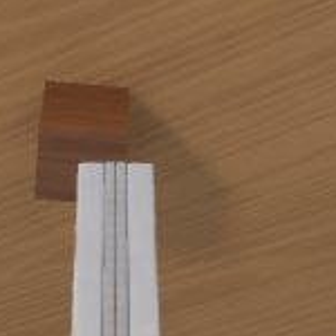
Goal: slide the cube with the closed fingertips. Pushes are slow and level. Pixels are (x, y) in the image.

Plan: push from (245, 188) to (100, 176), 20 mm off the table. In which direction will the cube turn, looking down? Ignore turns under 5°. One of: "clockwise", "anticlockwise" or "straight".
clockwise
